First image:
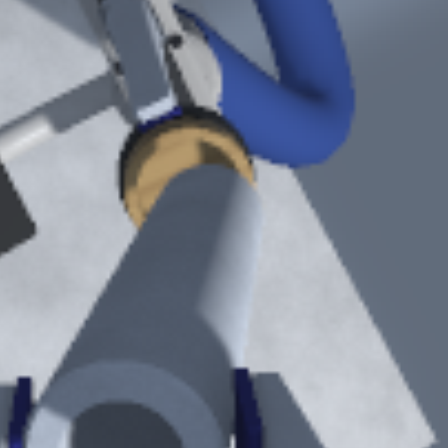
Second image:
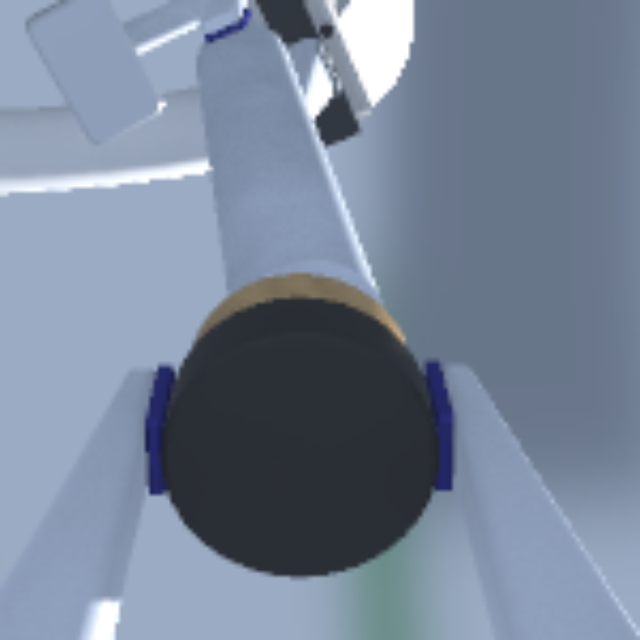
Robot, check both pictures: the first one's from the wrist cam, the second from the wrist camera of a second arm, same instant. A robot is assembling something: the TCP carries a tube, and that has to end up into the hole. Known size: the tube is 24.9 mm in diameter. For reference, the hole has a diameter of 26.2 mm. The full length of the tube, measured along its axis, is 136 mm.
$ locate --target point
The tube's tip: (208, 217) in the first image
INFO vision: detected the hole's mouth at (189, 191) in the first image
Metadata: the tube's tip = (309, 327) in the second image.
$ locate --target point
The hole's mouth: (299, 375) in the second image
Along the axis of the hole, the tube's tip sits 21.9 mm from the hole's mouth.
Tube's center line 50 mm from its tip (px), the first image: (188, 274)
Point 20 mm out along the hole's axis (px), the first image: (194, 213)
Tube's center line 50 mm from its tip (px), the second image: (277, 199)
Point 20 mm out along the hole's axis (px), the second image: (298, 318)
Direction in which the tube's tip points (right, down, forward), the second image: [0.12, 0.43, -0.90]
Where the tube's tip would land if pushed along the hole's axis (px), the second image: (311, 391)
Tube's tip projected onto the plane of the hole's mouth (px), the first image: (202, 193)

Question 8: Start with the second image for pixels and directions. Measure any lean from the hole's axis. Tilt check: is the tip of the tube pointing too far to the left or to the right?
right

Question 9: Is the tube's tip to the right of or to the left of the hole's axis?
Right

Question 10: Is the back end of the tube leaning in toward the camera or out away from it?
toward

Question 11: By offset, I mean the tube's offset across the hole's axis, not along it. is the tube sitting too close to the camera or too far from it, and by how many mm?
too far from the camera, 3 mm

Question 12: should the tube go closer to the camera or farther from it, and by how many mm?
closer to the camera, 3 mm

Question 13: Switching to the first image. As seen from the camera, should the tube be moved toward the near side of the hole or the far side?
near

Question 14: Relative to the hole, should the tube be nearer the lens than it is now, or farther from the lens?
Nearer

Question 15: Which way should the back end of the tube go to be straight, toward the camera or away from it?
Away from the camera, by 5°.

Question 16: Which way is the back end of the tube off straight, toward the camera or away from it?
Toward the camera, by 5°.
